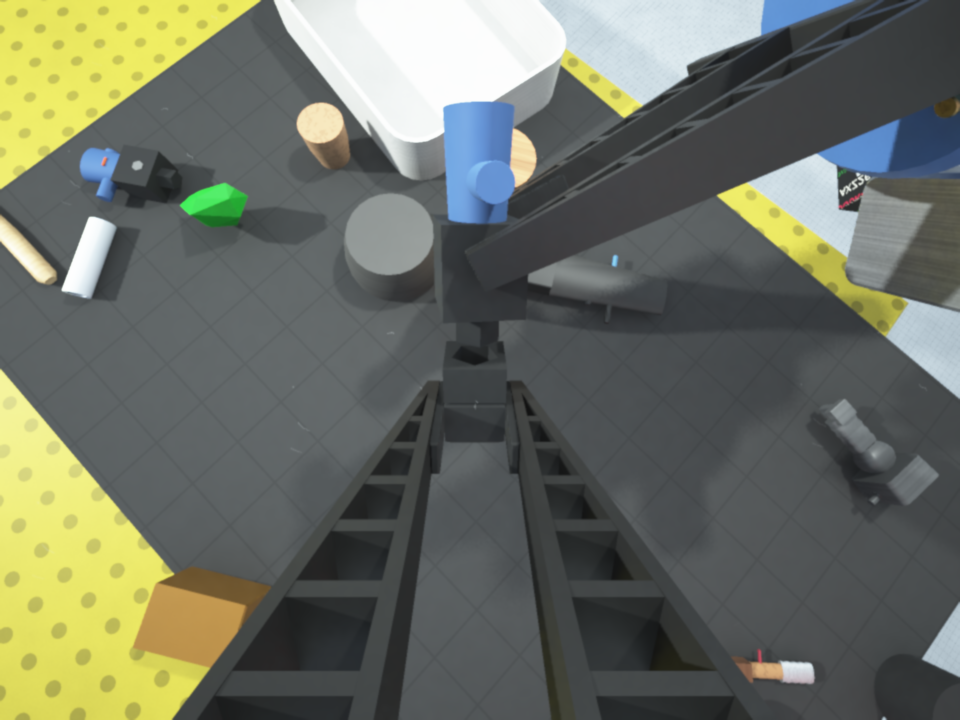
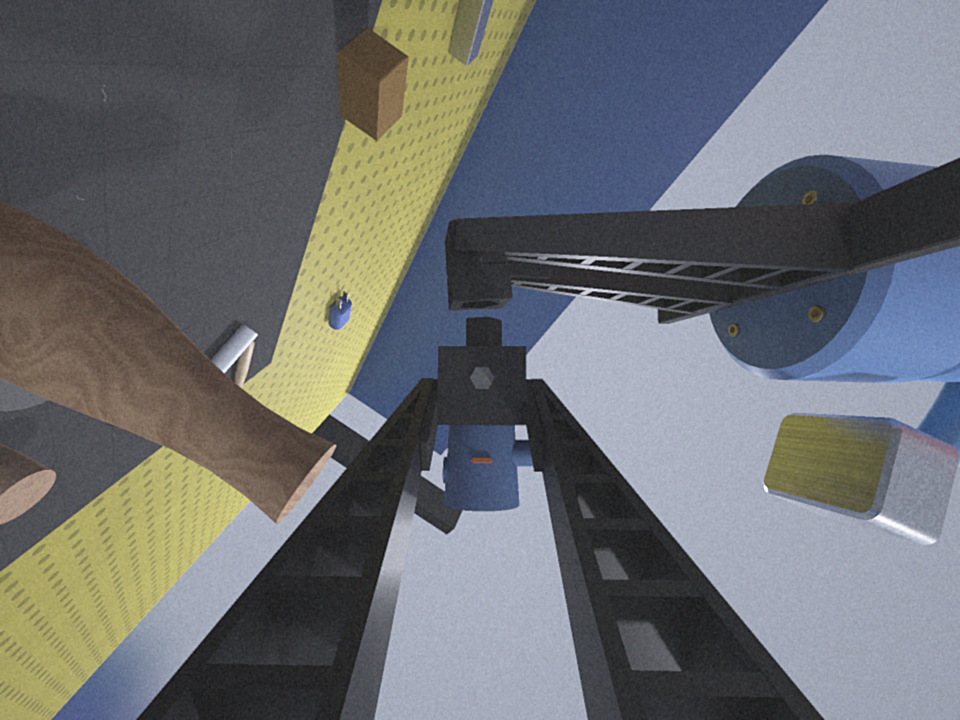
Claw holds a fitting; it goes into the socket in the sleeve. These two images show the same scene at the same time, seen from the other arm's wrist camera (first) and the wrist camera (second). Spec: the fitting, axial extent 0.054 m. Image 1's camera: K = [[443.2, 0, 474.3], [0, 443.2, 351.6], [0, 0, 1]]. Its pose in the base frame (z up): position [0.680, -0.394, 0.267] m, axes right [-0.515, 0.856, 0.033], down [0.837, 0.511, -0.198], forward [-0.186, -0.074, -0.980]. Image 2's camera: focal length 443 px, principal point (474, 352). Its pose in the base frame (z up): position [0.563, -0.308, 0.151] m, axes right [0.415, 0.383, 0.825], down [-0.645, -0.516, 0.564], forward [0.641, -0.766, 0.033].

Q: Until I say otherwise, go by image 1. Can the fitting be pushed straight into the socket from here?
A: Not yet. Tilt the fitting's back end 4.0° towards the camera, pivoting on its tip. Turn it 9.0° clockwise, as seen from its back end. Shift the fitting 0.6 mm away from the camera. Then slide it straight in.
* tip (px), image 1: (476, 339)
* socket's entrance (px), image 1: (474, 354)
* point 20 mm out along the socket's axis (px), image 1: (474, 283)
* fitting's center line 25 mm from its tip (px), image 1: (477, 243)
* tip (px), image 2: (482, 319)
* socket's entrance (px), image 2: (479, 304)
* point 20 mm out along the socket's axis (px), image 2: (483, 370)
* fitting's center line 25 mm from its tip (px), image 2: (482, 403)
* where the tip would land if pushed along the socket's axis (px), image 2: (481, 304)
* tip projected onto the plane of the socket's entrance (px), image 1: (476, 355)
